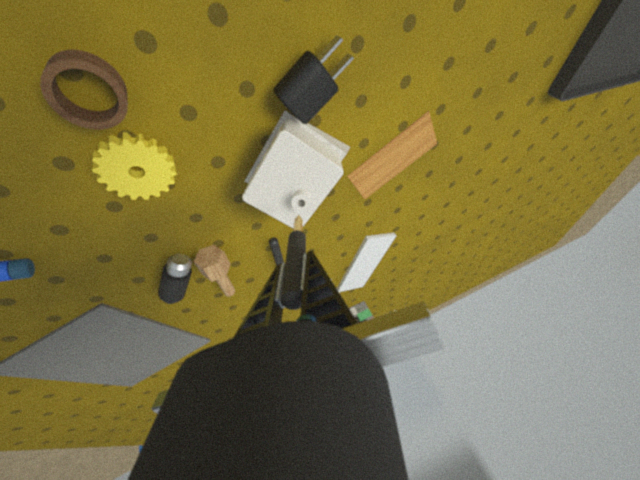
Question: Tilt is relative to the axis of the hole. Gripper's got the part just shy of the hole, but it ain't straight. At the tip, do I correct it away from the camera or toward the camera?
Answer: Toward

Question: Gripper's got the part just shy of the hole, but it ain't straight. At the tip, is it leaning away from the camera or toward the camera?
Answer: Away

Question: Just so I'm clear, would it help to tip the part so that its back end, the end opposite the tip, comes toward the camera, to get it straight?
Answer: No
